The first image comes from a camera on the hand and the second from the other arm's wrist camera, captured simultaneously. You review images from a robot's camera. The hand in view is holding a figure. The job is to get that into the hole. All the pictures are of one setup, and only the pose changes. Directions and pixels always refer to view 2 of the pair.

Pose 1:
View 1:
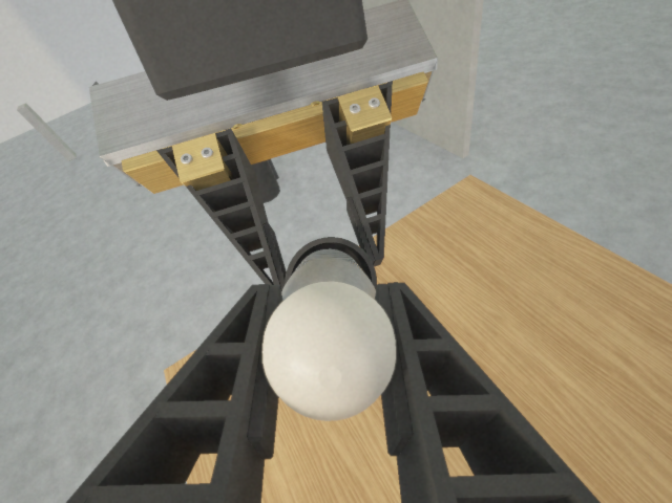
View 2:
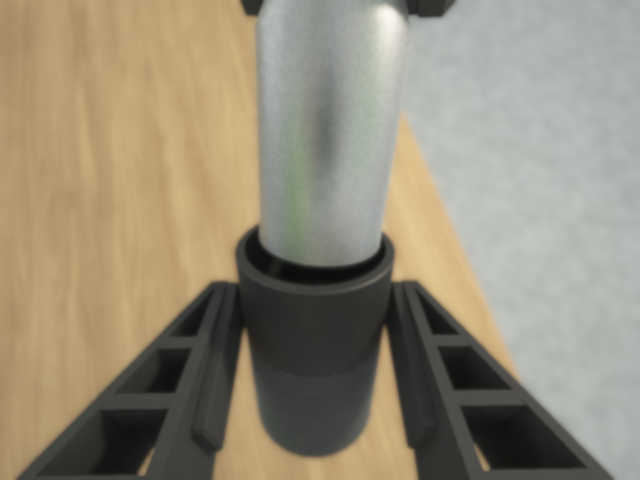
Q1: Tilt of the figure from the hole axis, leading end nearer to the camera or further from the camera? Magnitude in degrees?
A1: 4.2° nearer

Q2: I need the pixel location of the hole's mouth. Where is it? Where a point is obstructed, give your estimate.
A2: (315,242)

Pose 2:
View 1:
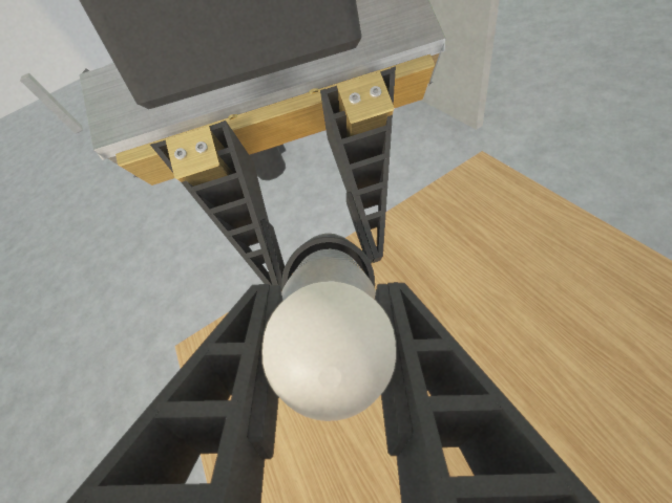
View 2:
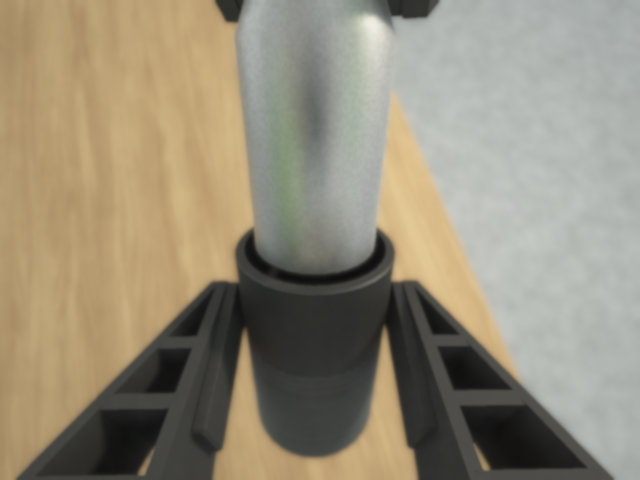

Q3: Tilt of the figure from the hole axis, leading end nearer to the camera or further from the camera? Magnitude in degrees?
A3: 0.0°

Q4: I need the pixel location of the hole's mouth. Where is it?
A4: (315,242)

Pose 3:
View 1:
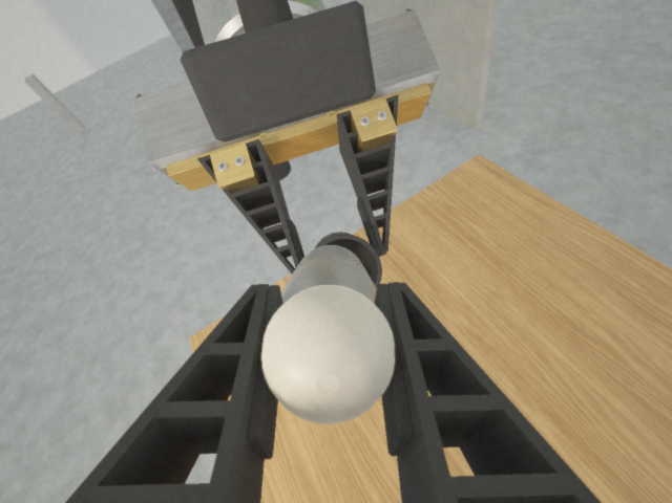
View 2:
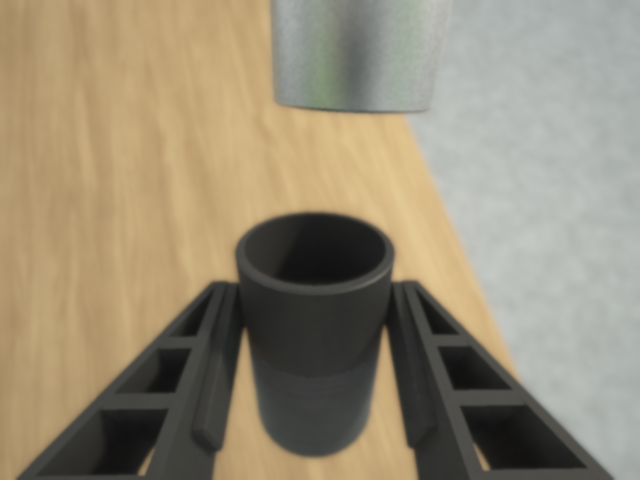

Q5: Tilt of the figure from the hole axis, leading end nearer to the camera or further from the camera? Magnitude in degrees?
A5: 1.6° nearer

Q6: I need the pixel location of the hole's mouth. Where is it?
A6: (315,242)
